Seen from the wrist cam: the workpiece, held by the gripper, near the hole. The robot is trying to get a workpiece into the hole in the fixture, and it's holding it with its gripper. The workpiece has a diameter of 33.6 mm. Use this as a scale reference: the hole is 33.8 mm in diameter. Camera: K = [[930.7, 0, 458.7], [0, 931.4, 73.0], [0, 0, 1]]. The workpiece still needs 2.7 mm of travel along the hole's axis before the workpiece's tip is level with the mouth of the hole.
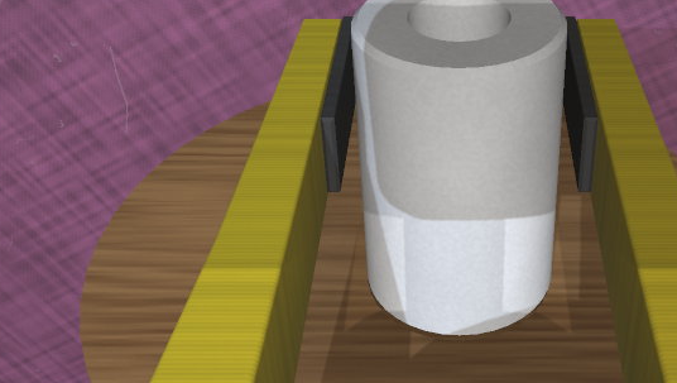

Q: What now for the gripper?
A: Move the workpiece 2 mm away from the camera. Then push it straight in.

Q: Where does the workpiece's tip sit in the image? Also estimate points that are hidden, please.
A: (459, 266)

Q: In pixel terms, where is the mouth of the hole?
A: (458, 270)

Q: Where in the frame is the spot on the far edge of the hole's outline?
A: (458, 211)

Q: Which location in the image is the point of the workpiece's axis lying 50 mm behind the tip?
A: (459, 24)

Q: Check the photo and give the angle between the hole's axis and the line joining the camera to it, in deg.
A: 46.4°

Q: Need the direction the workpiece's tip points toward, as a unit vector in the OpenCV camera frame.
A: [0.00, 0.86, 0.51]

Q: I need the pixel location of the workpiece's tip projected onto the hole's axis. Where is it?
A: (458, 259)

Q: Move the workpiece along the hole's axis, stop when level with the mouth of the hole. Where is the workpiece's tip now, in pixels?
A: (459, 277)
